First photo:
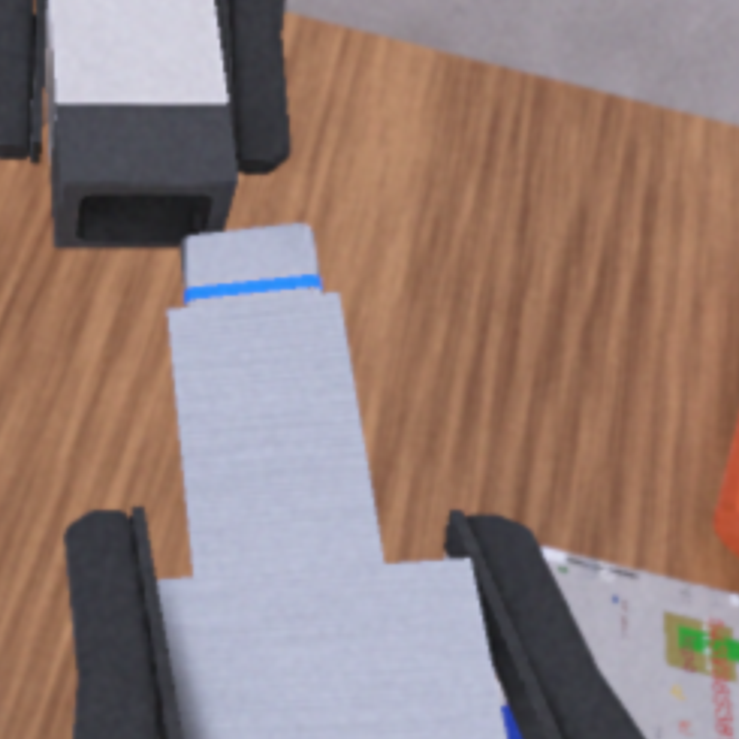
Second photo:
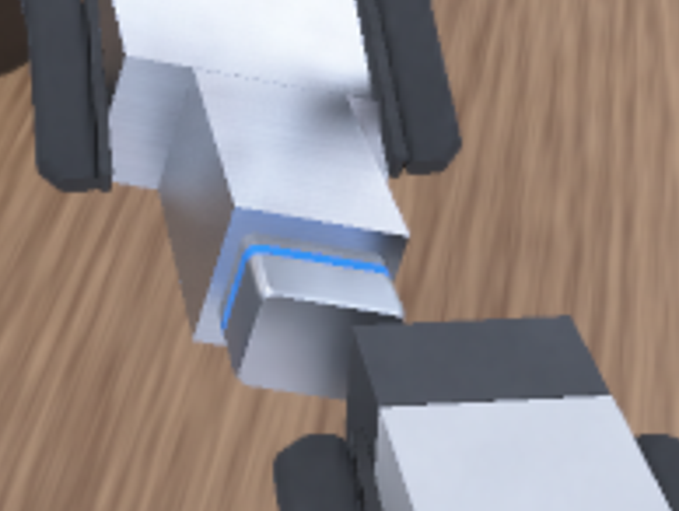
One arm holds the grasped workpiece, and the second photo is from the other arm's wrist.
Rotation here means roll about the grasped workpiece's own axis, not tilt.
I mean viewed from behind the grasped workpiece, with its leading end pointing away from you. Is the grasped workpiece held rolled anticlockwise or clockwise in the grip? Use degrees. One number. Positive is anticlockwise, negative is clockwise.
15
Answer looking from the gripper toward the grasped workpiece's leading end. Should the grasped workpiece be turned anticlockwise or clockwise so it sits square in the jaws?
Clockwise
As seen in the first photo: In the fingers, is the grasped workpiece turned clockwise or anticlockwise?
Anticlockwise
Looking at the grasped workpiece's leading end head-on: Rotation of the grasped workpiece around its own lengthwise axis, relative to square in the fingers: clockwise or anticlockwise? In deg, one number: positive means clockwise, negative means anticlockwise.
15
